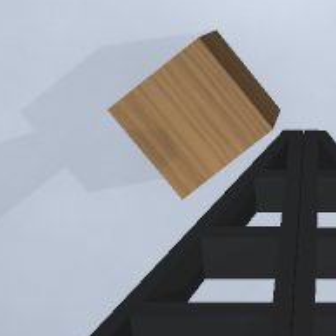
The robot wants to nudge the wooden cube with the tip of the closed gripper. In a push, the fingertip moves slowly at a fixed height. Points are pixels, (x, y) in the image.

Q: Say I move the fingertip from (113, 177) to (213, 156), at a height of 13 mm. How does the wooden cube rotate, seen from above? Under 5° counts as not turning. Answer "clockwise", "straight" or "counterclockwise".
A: counterclockwise
